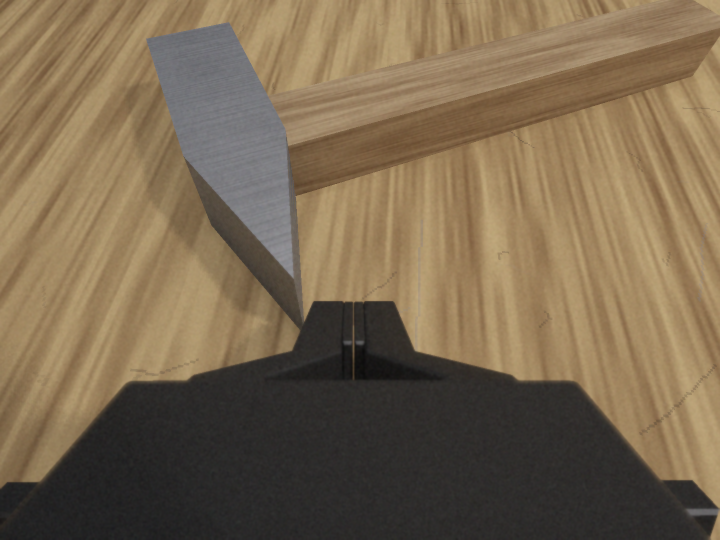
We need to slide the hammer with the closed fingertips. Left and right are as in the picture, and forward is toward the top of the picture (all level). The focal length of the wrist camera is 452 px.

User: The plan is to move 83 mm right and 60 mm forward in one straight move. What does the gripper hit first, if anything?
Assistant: Nothing

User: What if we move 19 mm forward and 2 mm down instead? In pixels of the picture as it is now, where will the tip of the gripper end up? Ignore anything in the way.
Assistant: (354, 281)

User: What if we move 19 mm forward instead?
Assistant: (354, 275)

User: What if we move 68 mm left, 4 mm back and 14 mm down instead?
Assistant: (104, 373)

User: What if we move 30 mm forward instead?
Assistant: (354, 244)
